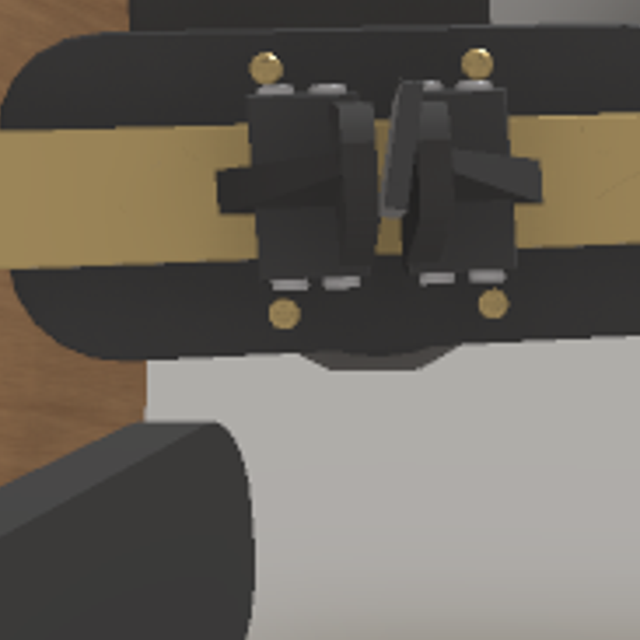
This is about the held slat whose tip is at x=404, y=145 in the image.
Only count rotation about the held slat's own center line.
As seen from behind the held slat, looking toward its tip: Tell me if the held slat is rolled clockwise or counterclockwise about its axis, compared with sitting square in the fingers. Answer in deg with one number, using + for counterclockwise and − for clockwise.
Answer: 12

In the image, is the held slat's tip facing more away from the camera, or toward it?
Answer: toward

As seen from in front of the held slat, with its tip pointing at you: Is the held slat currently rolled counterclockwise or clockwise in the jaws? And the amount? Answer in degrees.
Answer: clockwise, 12°

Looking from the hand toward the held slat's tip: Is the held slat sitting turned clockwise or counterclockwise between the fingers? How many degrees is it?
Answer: counterclockwise, 12°

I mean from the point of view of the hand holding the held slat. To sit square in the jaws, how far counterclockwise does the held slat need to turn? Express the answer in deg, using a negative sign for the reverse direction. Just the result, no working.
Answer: -12
